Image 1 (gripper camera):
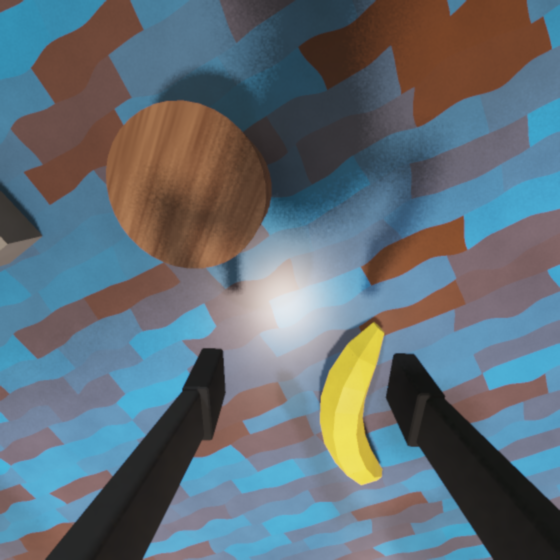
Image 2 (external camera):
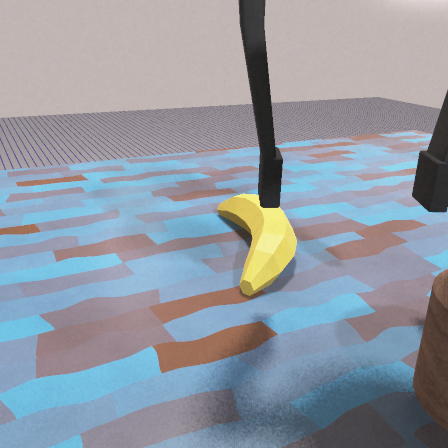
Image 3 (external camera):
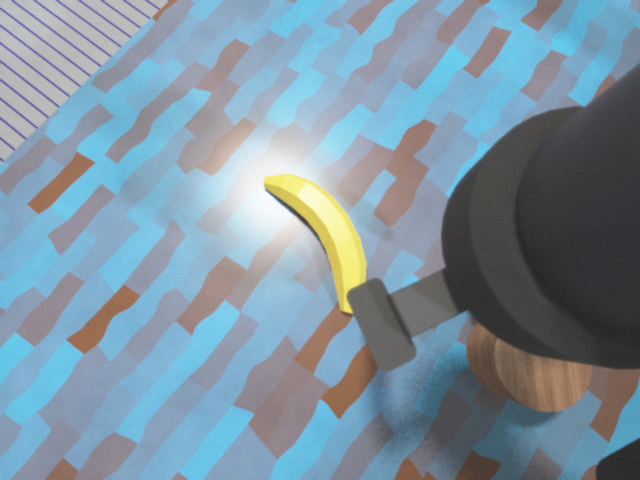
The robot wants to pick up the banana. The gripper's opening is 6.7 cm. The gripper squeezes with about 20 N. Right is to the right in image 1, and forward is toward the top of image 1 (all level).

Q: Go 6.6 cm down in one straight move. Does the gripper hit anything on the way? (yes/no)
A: yes
